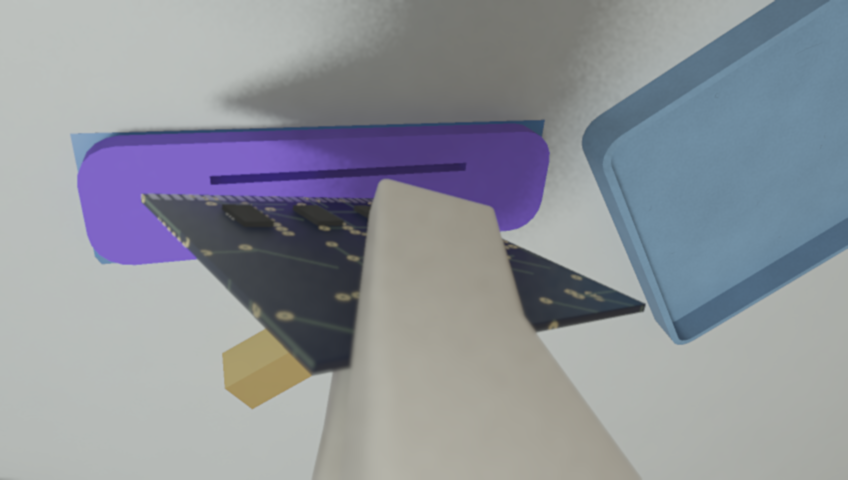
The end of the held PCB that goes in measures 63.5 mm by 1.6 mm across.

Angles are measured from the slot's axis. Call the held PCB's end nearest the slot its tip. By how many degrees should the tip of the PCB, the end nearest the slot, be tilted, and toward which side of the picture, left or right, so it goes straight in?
19.7° to the right
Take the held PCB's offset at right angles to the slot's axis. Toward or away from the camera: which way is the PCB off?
Toward the camera
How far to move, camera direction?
8 mm away from the camera.
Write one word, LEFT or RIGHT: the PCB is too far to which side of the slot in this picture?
LEFT
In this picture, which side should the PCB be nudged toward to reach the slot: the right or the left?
It should be nudged toward the right.
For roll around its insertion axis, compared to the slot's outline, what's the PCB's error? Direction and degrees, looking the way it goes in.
Clockwise 11.8°
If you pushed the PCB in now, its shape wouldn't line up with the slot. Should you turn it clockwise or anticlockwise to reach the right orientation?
Turn it anticlockwise.
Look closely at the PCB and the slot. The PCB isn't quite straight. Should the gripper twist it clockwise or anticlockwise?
anticlockwise
